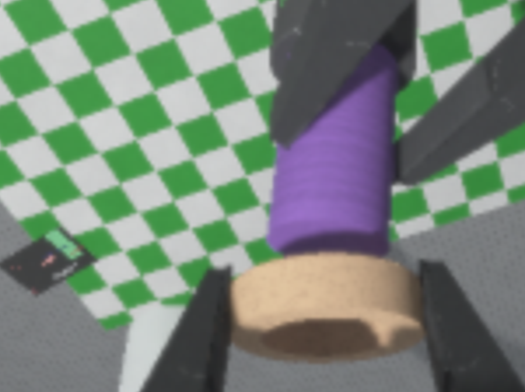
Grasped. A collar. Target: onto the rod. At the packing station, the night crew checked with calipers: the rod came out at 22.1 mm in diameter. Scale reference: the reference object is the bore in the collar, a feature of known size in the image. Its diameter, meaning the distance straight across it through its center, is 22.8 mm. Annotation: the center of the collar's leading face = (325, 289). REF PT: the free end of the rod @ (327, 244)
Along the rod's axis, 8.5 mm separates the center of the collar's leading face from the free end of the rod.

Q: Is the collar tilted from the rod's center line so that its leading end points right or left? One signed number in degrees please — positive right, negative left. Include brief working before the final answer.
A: Leading end at (325, 289)
10 mm back along its center line: (327, 344)
If it were straight, that would be at (321, 344)
The difference has a component of 6.1 px right
At about 5.91 px/mm, that's 6.1 / 5.91 = 1.0 mm
Its rear end leans asin(1.0 / 10) = 6° that way, so its leading end points left
Answer: -6
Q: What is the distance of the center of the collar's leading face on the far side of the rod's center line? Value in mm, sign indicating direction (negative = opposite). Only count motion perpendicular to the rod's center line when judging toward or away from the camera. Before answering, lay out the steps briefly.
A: Leading end at (325, 289), rod at (327, 244)
Gap along the axis ≈ 8.5 mm
Pushed straight on, it lands at (329, 244)
Its miss has a component of 0.4 px towards the camera
Scale that way ≈ 2.12 px/mm
Offset = 0.4 / 2.12 = 0.2 mm
Answer: -0.2
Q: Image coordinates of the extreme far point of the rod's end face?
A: (326, 266)
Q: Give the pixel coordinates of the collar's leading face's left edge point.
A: (231, 290)
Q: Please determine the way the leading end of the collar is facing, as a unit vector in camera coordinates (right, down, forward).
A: [-0.01, -0.91, 0.42]
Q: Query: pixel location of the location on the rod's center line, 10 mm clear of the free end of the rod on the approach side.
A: (323, 297)
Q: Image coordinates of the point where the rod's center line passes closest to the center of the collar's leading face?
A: (324, 289)
